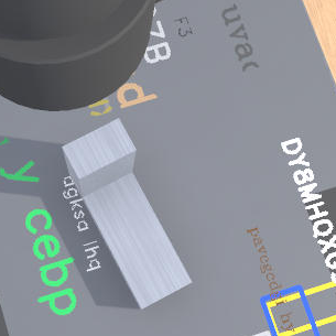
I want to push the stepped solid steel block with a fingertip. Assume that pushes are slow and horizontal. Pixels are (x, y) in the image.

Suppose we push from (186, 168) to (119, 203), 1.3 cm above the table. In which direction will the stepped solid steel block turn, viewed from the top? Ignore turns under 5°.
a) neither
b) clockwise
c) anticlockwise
a
